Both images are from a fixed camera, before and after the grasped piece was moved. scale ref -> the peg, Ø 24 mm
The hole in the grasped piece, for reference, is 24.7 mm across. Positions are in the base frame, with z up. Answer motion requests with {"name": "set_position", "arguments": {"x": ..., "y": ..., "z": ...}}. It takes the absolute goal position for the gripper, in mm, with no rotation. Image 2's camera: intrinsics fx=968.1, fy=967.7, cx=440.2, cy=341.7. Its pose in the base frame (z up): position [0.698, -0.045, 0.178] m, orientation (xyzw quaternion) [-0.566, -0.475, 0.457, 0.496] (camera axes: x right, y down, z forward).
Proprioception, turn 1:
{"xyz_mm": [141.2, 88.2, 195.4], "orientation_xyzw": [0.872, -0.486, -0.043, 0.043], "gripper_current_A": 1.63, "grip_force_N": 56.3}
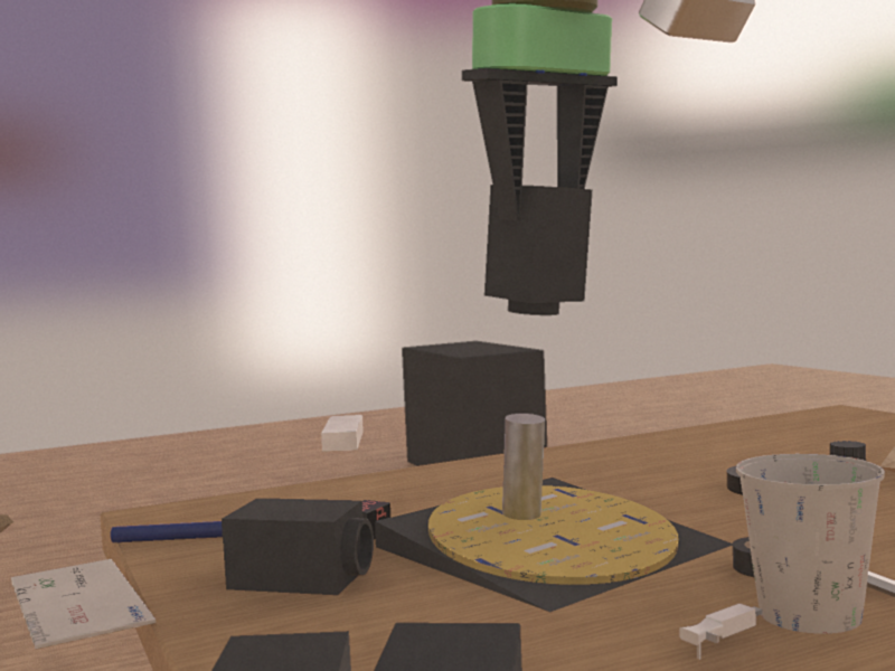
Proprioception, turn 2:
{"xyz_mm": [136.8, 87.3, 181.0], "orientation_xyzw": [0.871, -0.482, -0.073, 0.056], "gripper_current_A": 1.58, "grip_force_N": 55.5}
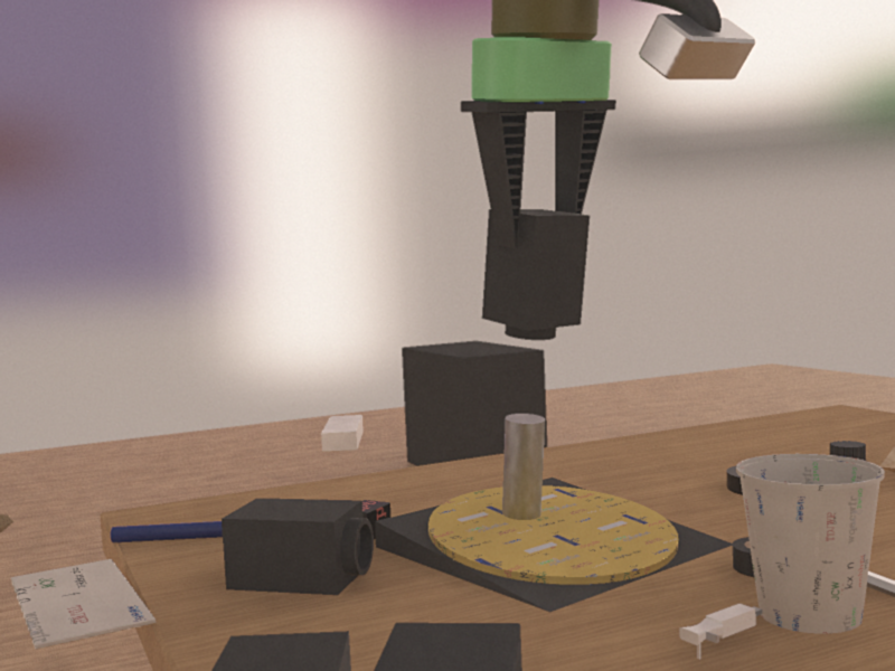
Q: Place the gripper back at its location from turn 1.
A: {"name": "set_position", "arguments": {"x": 141.2, "y": 88.2, "z": 195.4}}
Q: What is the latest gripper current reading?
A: 1.58 A
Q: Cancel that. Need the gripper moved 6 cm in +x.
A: {"name": "set_position", "arguments": {"x": 196.8, "y": 87.3, "z": 181.0}}
